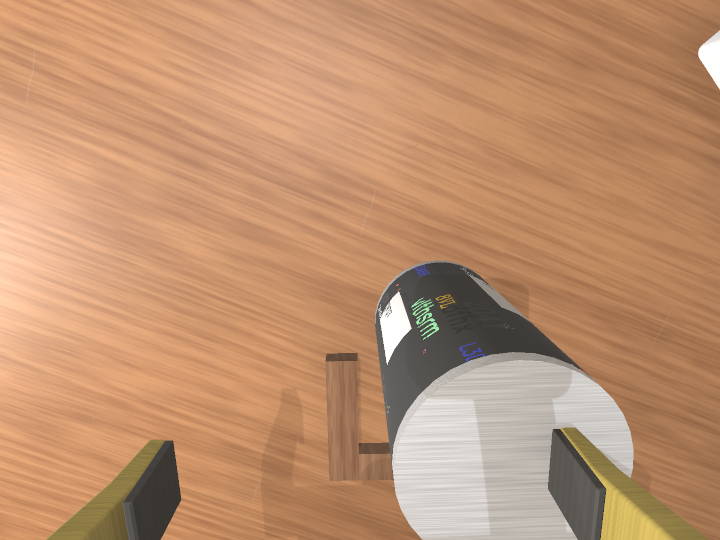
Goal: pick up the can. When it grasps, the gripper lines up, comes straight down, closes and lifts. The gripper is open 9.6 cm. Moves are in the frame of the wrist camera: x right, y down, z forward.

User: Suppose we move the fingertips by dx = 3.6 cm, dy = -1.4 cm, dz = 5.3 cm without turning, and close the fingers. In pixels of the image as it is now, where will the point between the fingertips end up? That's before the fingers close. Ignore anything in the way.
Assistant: (458, 366)

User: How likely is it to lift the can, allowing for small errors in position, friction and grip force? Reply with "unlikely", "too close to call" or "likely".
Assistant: likely

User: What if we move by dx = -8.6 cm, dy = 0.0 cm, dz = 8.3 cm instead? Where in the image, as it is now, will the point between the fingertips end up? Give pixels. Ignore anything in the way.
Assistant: (168, 383)

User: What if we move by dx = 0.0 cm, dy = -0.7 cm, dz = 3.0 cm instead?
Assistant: (363, 402)
